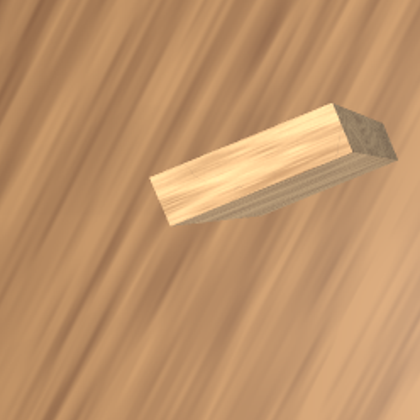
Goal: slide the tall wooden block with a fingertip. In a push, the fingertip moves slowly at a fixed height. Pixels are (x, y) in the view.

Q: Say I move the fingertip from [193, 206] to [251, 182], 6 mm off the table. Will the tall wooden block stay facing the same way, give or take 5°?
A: Yes
